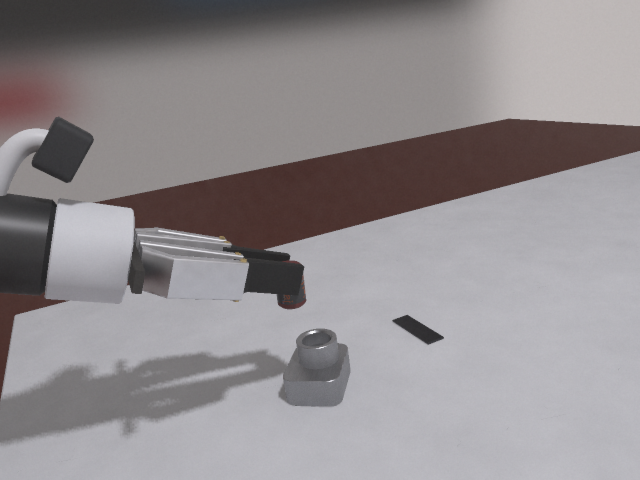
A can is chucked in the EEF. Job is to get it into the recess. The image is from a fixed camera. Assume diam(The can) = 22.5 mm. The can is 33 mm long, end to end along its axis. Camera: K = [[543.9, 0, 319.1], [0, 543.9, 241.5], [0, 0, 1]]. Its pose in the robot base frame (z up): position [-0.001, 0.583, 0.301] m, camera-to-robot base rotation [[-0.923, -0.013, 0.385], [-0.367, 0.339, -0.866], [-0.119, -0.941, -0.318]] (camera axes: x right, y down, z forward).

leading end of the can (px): (292, 304)
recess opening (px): (316, 338)
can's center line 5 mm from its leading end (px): (291, 298)
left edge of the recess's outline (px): (301, 340)
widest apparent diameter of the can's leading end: 24 px
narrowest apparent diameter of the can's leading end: 10 px
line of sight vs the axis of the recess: 62°
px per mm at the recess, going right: 1.2
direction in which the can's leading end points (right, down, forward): [0.09, 0.94, 0.33]
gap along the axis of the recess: 35.7 mm
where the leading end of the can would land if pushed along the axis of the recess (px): (298, 344)

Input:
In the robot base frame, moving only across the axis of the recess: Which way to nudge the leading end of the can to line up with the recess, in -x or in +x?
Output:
-x

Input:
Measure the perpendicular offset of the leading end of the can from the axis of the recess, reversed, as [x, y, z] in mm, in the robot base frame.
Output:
[-10.9, -11.7, 0.0]

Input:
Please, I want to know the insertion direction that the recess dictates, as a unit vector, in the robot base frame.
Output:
[0.00, 0.00, -1.00]

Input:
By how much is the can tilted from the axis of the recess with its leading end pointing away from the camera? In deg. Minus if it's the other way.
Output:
1

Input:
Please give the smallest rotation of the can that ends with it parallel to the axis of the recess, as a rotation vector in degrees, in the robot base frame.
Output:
[0, 2, 0]

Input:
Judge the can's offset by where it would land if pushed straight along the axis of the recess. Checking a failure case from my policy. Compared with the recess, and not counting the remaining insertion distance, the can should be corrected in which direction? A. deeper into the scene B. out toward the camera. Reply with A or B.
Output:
A

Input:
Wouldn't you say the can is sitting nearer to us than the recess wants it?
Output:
Yes

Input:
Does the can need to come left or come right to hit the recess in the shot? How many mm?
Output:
Right, 15.0 mm
